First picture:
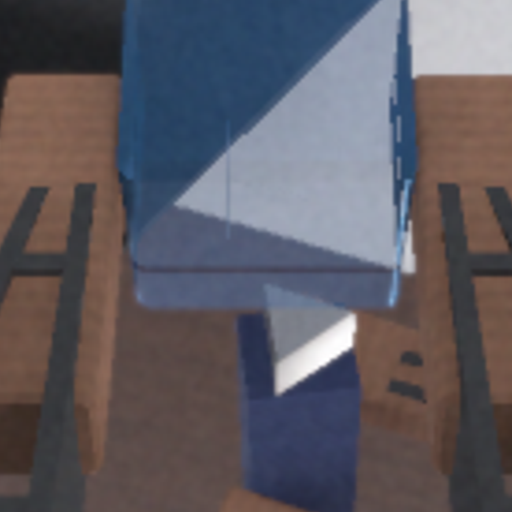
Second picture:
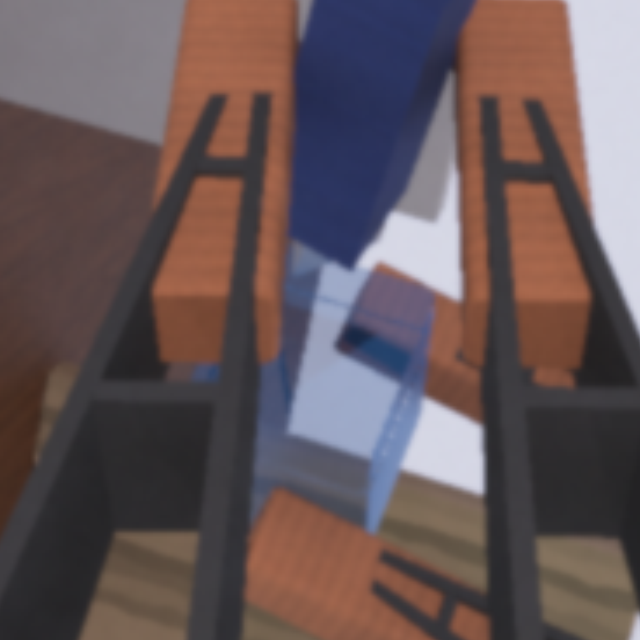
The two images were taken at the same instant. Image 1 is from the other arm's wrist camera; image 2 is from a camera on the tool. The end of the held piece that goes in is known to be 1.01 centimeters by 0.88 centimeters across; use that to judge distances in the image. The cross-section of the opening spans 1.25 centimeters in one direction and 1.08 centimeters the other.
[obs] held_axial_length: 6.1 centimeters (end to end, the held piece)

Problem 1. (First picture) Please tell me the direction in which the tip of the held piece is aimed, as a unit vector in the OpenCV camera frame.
[-0.01, -0.68, -0.73]
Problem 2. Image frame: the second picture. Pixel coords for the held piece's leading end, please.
(321, 238)
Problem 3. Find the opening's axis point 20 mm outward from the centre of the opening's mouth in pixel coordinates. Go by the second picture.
(318, 223)
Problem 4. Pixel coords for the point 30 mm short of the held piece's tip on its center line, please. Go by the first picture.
(297, 468)
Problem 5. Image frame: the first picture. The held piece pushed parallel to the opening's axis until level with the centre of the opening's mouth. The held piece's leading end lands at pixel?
(301, 215)
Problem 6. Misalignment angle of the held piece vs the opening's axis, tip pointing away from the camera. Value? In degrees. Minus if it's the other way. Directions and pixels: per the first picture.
10
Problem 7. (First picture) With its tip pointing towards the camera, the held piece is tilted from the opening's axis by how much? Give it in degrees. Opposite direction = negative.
-10
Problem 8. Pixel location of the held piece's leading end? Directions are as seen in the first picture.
(297, 317)
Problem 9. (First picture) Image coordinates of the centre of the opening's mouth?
(267, 200)
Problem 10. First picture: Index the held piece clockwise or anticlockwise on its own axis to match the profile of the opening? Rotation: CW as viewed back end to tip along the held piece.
anticlockwise
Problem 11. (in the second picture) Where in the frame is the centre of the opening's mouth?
(314, 341)
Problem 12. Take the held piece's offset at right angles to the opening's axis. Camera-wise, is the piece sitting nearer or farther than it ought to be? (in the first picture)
nearer
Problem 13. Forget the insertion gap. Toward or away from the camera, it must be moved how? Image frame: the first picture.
Away from the camera
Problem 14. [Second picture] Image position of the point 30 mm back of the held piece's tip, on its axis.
(384, 39)
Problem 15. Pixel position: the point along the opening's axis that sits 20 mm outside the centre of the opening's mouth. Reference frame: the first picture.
(267, 295)
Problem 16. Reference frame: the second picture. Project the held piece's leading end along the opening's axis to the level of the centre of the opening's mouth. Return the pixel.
(317, 367)
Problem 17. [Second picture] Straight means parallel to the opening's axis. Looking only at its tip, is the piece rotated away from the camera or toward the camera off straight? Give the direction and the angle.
Away from the camera, 4°
